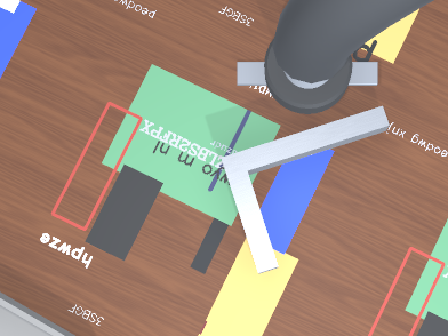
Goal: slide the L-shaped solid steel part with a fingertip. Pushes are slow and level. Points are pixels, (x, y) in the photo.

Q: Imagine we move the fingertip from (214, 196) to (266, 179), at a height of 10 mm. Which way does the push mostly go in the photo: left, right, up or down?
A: right

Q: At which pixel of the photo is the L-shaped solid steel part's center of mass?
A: (285, 173)

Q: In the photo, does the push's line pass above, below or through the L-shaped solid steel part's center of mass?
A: Through it

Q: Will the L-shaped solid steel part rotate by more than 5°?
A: No.
